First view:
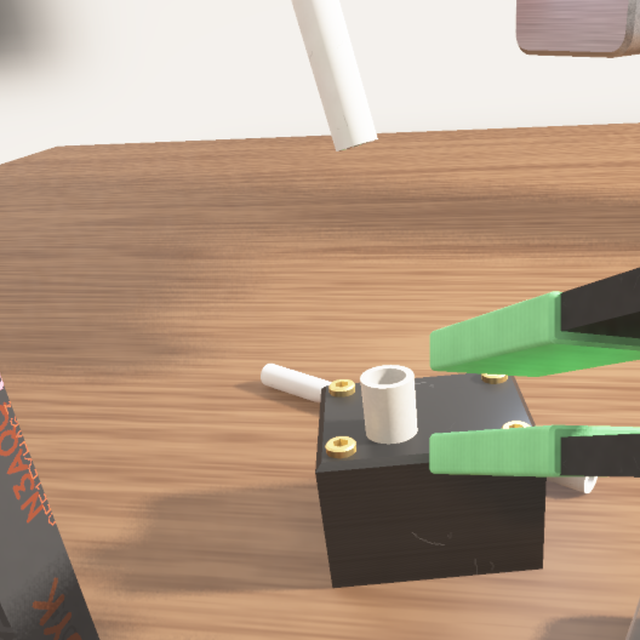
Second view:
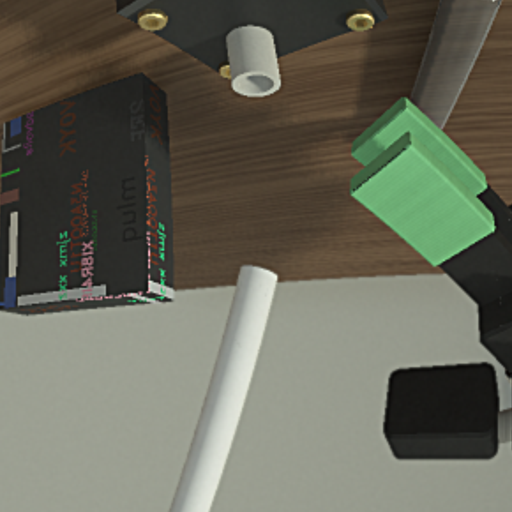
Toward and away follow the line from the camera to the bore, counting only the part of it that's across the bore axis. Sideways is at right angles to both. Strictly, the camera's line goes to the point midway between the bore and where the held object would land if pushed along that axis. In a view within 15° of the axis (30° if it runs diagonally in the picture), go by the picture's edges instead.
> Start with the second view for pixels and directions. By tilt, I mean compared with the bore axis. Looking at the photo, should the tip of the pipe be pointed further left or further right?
It should be pointed further left.

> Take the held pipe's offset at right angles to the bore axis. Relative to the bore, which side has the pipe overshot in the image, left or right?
Left

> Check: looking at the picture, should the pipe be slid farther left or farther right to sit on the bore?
Farther right
